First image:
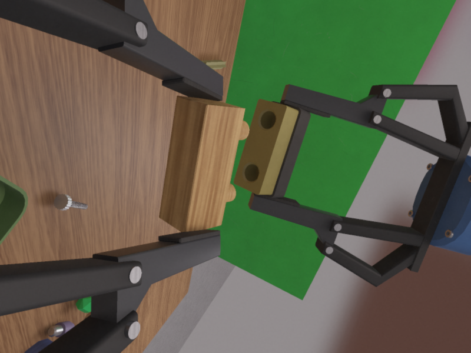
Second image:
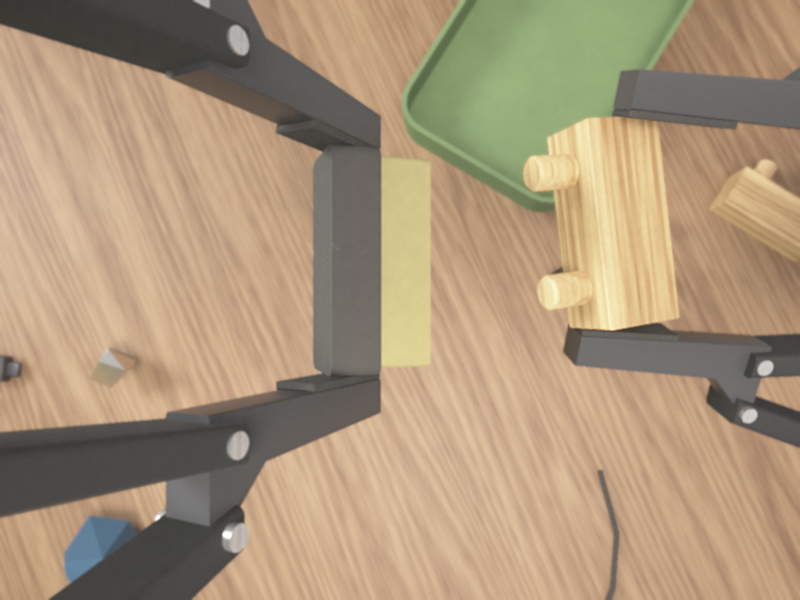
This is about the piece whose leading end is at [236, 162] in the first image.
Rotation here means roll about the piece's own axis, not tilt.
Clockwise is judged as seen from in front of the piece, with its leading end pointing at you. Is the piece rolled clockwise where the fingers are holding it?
no
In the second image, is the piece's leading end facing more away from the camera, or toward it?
toward
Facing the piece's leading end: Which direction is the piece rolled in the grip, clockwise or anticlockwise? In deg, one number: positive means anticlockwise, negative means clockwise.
20
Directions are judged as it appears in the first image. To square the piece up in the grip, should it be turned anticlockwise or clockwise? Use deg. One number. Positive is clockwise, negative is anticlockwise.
-20
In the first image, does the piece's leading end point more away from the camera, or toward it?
away
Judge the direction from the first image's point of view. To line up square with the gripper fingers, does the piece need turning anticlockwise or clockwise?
anticlockwise
